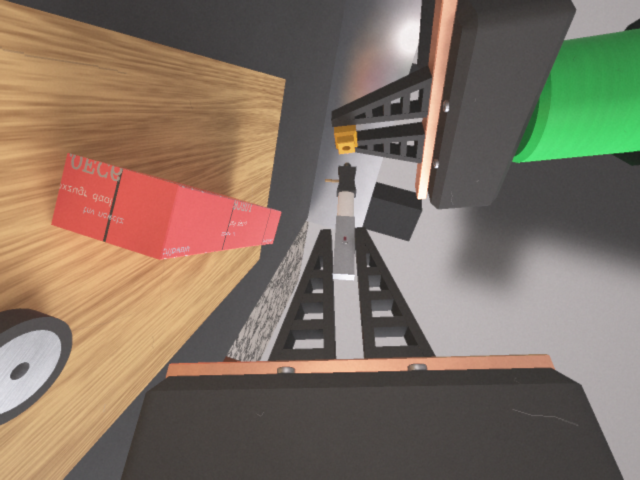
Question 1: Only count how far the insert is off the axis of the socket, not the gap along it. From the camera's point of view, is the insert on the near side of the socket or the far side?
The near side.

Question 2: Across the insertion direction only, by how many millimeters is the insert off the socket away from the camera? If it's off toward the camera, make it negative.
-1.8 mm

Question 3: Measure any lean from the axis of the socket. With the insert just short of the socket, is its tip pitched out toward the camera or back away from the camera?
Back away from the camera

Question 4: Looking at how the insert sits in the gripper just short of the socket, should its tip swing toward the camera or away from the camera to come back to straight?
Its tip should swing 2° toward the camera.

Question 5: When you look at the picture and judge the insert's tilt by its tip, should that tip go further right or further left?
The tip should go further left.

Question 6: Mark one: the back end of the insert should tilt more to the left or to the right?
right

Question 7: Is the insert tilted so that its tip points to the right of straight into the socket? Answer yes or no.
yes
